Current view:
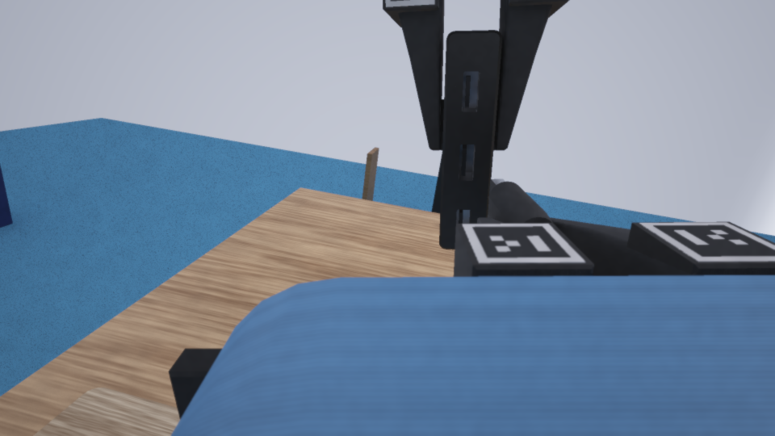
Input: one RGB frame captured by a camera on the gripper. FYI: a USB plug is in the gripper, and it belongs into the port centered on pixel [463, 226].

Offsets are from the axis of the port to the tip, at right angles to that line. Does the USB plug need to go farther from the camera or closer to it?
Farther from the camera, by 11.1 mm.

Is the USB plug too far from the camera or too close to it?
Too close to the camera, by 11.1 mm.

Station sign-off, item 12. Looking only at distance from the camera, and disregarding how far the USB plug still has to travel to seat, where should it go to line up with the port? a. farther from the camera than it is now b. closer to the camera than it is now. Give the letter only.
a

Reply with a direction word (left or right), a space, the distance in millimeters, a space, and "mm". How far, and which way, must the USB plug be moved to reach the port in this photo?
left 12.1 mm

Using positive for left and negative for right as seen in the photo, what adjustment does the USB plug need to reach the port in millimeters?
+12.1 mm

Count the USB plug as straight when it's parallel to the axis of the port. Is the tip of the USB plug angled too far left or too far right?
Too far left

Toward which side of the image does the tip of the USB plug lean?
Left

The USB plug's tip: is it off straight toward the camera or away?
Toward, by 2°.

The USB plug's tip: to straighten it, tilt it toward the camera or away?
Away, by 2°.

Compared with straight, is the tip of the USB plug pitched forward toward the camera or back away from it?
The tip is pitched forward toward the camera.
